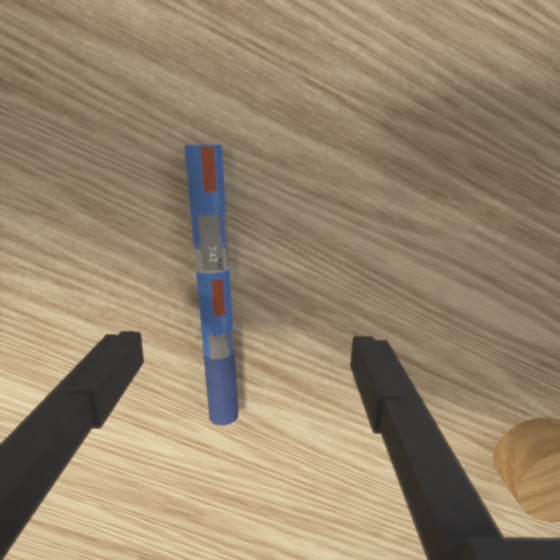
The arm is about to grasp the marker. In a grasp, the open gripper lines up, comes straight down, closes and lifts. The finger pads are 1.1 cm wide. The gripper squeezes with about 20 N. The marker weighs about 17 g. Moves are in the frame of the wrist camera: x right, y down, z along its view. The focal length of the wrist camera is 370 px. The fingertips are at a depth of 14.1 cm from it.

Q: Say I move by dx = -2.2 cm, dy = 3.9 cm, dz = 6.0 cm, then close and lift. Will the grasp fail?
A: No
